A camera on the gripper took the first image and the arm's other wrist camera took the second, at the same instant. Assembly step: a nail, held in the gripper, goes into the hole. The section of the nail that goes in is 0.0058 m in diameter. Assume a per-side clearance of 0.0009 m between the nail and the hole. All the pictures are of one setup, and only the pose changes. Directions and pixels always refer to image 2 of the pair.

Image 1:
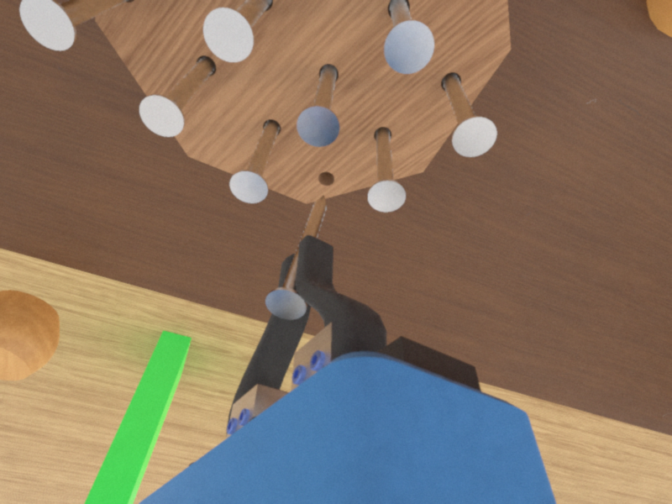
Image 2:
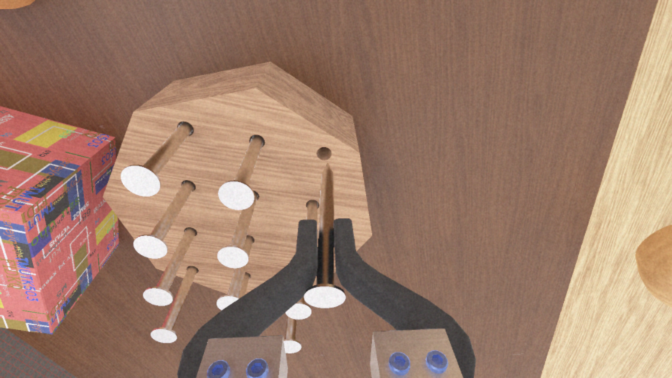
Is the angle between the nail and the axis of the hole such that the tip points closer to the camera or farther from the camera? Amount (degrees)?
Closer, 7.4°
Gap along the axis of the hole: 11.0 mm

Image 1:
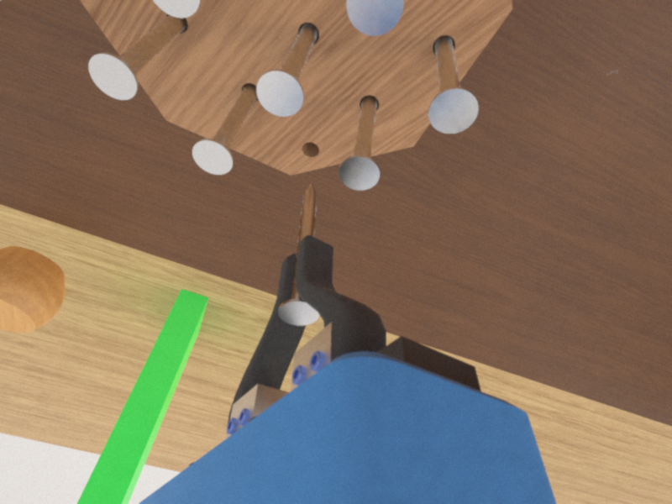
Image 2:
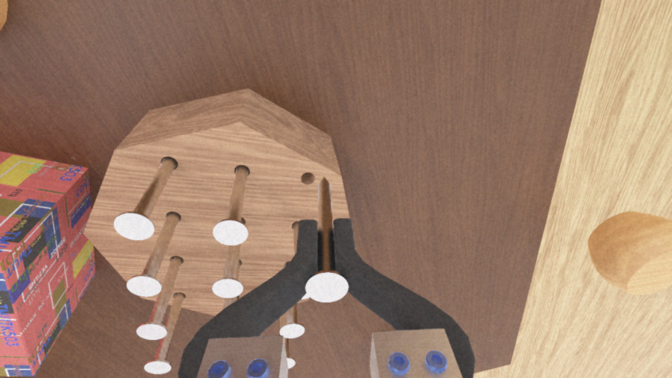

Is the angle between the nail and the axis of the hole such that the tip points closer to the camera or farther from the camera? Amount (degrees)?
Farther, 4.7°
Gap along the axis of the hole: 10.8 mm
